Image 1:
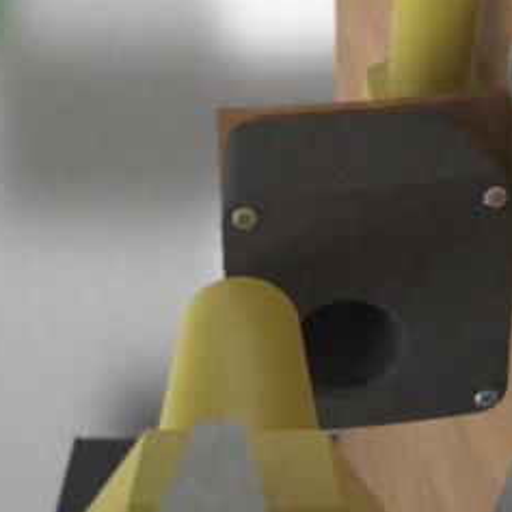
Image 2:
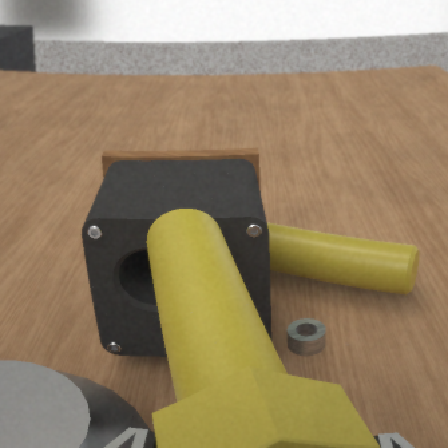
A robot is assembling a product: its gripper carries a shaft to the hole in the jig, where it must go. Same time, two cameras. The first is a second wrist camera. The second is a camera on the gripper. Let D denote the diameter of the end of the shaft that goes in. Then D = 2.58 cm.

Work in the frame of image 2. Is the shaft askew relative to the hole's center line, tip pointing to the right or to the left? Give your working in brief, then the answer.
Tip at (183, 238)
50 mm back along its center line: (210, 324)
If it were straight, that would be at (178, 326)
The difference has a component of 32.0 px to the right
At about 3.81 px/mm, that's 32.0 / 3.81 = 8.4 mm
Its tail end leans asin(8.4 / 50) = 10° that way, so its tip points to the left
=> Left
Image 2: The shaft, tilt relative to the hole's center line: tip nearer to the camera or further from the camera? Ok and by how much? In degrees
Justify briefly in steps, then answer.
Tip at (183, 238)
50 mm back along its center line: (210, 324)
If it were straight, that would be at (178, 326)
The difference has a component of 3.7 px nearer to the camera
At about 2.73 px/mm, that's 3.7 / 2.73 = 1.4 mm
Its tail end leans asin(1.4 / 50) = 2° that way, so its tip points further from the camera
=> Further, 2°
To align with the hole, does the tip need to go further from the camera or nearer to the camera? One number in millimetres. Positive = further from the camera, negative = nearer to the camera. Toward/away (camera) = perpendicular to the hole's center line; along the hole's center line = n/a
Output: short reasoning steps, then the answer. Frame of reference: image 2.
Image 2: tip at (183, 238), hole at (153, 281)
Image 1: tip at (240, 326), hole at (345, 350)
Let g be the gap along the axis, d the offset away from image 2's camera, and s the offset to the right in image 2
s ≈ 9.0 mm
In image 2 it looks -17.0 mm out along the axis: 0.57 g + 0.82 d - 0.03 s = -17.0
In image 1 it looks -21.5 mm across the axis (right is positive): 0.94 d + 0.33 s = -21.5
Solving: g = 8.1 mm, d = -26.0 mm
=> 26.0
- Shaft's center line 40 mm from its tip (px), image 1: (239, 397)
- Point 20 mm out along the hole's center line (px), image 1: (355, 394)
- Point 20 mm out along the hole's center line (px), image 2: (148, 311)
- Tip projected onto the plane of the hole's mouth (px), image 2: (184, 227)
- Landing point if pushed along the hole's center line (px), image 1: (240, 309)
